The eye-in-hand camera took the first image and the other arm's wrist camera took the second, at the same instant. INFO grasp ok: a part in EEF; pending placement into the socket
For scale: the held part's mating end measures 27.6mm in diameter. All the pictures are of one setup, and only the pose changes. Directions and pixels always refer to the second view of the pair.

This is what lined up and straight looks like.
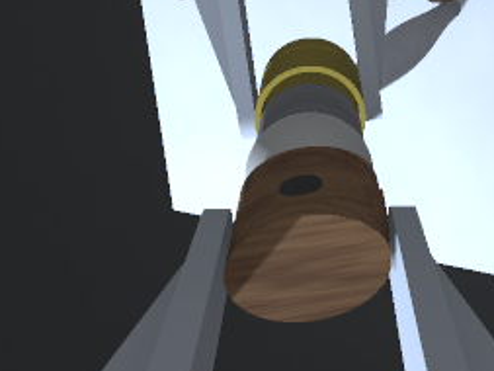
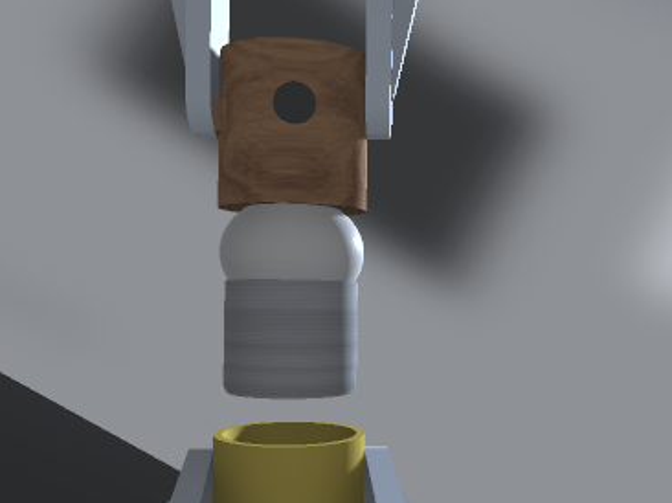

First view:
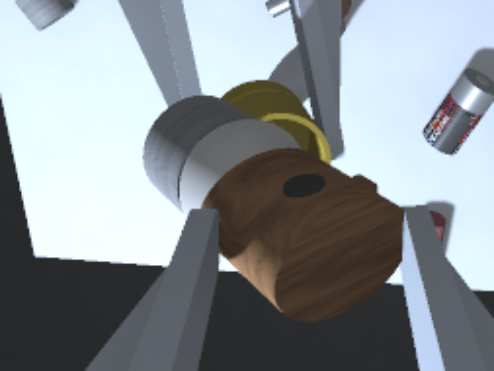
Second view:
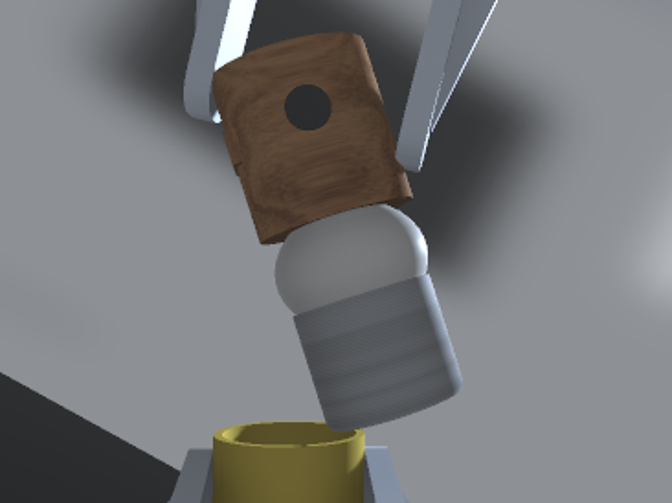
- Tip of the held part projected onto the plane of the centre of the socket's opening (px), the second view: (396, 444)
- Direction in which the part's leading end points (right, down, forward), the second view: [0.30, 0.95, 0.00]
